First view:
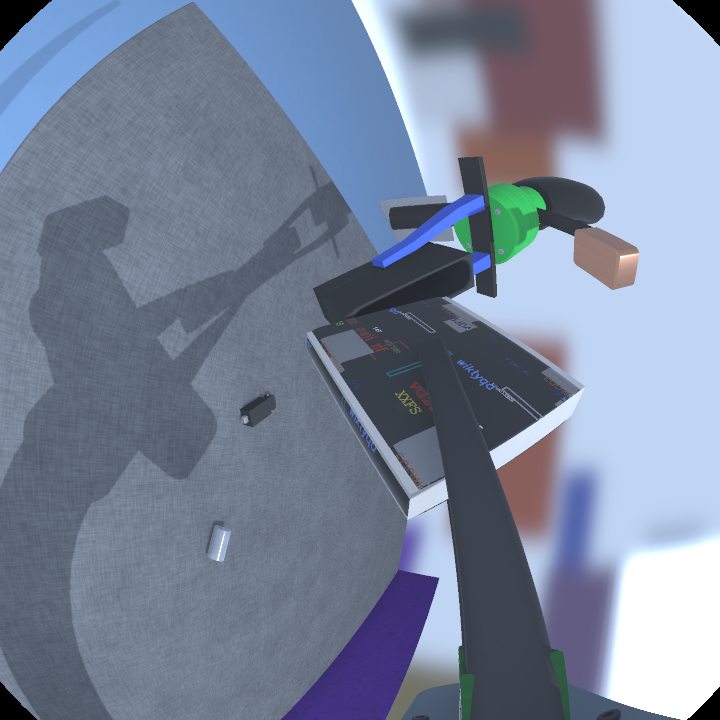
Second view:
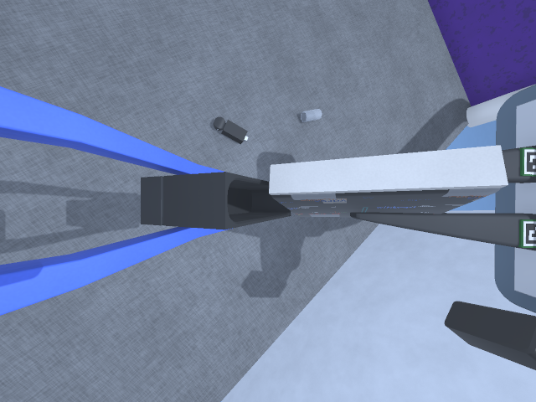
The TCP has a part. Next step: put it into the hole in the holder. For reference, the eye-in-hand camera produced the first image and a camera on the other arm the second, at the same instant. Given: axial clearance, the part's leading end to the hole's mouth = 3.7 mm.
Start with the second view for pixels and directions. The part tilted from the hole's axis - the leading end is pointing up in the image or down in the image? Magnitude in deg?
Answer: down, 1°
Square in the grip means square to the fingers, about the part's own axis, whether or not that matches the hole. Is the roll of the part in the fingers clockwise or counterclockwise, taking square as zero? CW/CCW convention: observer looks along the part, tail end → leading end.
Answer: clockwise
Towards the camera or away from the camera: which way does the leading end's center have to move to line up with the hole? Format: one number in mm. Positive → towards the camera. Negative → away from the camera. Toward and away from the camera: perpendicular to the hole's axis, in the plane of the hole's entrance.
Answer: 26.6
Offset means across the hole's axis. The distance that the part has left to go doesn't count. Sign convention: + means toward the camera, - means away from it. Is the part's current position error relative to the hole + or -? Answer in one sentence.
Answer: The error is -.
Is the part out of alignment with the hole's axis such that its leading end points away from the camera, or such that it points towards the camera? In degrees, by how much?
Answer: towards, 3°
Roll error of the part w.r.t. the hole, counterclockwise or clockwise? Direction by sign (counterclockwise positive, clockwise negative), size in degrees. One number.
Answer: -12
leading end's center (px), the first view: (383, 325)
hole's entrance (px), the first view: (419, 297)
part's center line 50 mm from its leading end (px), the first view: (443, 379)
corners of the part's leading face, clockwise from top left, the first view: (304, 331), (446, 294), (444, 322), (310, 362)
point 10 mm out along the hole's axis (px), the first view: (430, 303)
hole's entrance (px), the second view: (268, 201)
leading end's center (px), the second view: (289, 197)
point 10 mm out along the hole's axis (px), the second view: (285, 201)
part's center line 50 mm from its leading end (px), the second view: (370, 194)
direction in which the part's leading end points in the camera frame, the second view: [-0.94, 0.02, 0.35]
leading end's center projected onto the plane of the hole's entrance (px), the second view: (284, 197)
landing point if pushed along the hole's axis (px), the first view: (379, 322)
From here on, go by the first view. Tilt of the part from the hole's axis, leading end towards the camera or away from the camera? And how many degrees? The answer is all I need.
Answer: away, 1°
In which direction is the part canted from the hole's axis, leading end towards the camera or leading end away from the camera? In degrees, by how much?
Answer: away, 1°
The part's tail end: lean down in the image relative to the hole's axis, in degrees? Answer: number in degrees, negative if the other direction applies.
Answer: 3
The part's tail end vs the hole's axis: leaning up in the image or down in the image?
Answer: down
